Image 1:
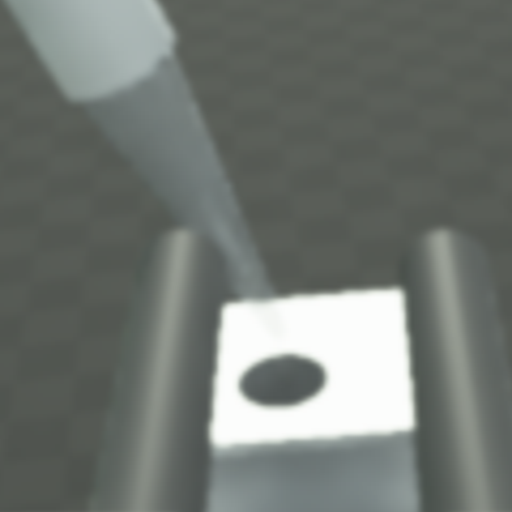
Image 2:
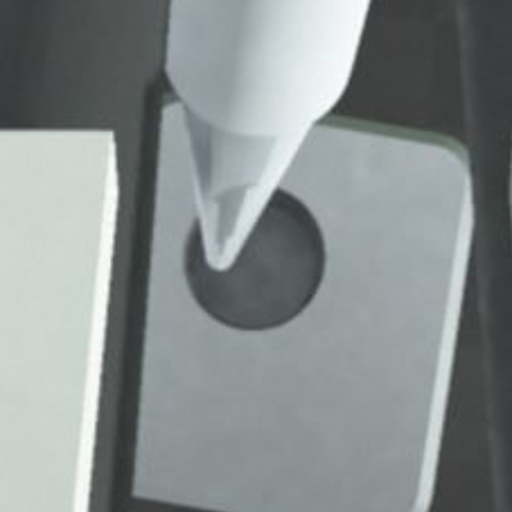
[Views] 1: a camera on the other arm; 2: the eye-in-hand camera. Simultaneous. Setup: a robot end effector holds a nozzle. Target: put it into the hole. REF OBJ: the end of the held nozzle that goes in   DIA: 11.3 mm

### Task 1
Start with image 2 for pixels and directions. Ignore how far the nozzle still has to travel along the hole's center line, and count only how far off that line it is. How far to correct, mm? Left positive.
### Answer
-2.8 mm
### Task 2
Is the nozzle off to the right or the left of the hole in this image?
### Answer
The left
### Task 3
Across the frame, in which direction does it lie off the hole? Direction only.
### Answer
left
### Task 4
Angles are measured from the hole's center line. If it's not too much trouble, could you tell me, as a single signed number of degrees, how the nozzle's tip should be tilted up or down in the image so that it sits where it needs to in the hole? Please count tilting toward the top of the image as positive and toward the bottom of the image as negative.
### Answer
+19.5°
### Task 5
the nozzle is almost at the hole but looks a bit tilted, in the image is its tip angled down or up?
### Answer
its tip is angled down.
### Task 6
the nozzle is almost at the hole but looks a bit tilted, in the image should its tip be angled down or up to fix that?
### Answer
its tip should be angled up.
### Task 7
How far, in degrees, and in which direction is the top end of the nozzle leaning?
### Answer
4.5° to the right
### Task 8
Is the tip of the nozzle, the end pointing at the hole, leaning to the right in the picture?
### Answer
No
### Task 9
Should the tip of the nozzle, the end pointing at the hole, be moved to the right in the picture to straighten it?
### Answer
Yes
